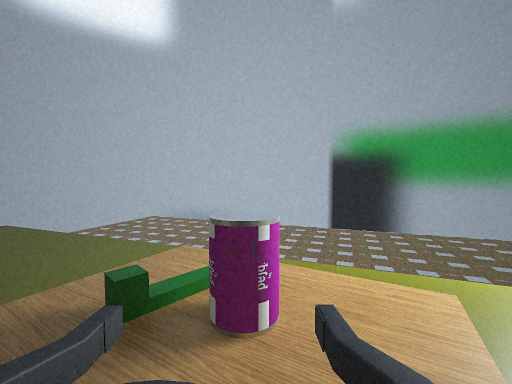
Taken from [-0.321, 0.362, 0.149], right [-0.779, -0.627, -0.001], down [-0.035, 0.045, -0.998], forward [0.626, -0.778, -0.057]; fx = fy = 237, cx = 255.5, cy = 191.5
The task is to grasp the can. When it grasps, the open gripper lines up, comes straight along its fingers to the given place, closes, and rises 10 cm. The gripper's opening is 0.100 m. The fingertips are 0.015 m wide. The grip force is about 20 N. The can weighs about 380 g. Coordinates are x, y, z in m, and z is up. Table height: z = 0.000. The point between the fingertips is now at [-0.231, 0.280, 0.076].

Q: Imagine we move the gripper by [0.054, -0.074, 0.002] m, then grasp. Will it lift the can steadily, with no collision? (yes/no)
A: no

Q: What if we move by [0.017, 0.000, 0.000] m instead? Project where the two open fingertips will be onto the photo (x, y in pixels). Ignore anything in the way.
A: [110, 308] and [287, 307]

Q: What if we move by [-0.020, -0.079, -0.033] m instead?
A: [250, 323] and [386, 322]
